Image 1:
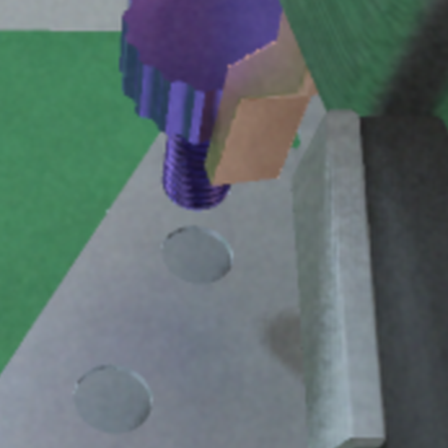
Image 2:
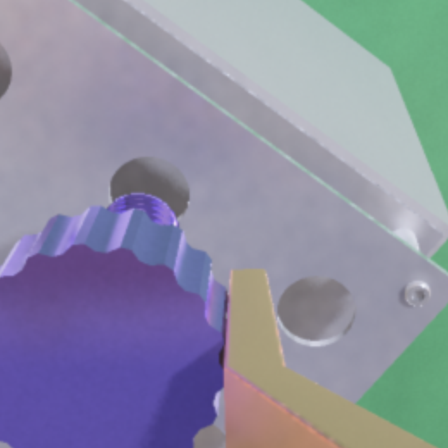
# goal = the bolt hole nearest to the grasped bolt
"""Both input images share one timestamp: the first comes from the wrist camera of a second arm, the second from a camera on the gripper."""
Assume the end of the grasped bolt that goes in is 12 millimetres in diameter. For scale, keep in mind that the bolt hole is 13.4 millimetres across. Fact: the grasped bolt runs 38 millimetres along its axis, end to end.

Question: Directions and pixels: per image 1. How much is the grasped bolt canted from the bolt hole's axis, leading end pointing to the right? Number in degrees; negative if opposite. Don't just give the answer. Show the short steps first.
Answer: Leading end at x=195, y=185
30 mm back along its center line: x=214, y=62
If it were straight, that would be at x=225, y=60
The difference has a component of 10.4 px to the left
At about 6.6 px/mm, that's 10.4 / 6.6 = 1.6 mm
Its back end leans asin(1.6 / 30) = 3° that way, so its leading end points to the right
Answer: +3

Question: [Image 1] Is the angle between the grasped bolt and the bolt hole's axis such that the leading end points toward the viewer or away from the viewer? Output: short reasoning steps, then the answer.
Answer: Leading end at x=195, y=185
30 mm back along its center line: x=214, y=62
If it were straight, that would be at x=225, y=60
The difference has a component of 4.3 px toward the viewer
At about 4.61 px/mm, that's 4.3 / 4.61 = 0.9 mm
Its back end leans asin(0.9 / 30) = 2° that way, so its leading end points away from the viewer
Answer: away

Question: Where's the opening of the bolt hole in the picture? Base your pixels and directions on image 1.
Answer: x=197, y=254

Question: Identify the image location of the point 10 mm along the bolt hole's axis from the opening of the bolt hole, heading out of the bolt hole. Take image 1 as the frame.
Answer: x=205, y=221

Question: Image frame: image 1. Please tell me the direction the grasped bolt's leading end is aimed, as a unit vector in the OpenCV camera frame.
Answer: [0.01, 0.58, 0.82]

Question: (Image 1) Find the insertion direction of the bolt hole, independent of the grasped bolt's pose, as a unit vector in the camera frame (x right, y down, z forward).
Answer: [-0.05, 0.59, 0.81]

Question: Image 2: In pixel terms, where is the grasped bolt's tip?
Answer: x=139, y=230

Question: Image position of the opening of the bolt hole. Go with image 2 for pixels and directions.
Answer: x=149, y=194

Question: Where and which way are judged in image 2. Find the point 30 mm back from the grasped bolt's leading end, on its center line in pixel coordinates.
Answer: x=106, y=330

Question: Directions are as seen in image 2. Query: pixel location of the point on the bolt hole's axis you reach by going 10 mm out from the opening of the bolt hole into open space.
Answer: x=142, y=221

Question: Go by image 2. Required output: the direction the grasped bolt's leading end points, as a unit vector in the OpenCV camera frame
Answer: [0.01, -0.22, 0.98]

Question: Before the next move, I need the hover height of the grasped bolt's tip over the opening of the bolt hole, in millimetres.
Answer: 19.7 mm

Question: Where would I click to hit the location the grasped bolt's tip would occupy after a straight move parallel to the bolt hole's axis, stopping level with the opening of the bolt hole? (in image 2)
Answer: x=153, y=176

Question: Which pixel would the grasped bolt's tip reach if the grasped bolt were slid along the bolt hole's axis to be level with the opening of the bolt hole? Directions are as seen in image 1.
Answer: x=179, y=252
